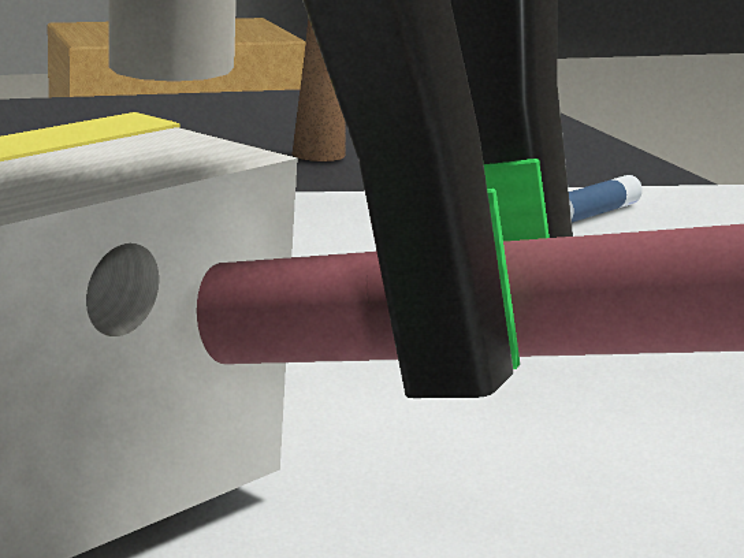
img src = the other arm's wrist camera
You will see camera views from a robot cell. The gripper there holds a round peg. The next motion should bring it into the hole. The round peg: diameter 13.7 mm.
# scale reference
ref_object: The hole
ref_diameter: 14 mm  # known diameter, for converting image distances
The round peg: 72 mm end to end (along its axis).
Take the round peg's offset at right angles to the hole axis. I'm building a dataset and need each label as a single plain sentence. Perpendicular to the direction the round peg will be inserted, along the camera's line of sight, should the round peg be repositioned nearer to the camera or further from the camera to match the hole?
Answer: It should be repositioned further from the camera.
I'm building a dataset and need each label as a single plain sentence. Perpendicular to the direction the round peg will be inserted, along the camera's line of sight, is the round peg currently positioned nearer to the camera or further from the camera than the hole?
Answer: It is positioned nearer to the camera.
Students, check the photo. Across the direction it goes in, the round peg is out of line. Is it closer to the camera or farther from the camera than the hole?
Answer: Closer
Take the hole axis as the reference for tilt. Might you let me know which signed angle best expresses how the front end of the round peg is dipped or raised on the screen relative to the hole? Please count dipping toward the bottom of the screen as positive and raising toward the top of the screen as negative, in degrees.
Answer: +19.9°
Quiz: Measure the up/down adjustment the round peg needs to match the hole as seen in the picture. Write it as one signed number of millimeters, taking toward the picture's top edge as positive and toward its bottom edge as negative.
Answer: -2.0 mm
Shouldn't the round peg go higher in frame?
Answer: No
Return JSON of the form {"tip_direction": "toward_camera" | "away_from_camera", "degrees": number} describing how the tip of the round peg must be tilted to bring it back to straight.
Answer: {"tip_direction": "away_from_camera", "degrees": 7.2}
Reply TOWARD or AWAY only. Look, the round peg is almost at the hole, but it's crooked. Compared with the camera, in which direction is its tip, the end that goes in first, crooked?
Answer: TOWARD
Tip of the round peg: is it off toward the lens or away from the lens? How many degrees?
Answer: Toward the lens, 7.2°
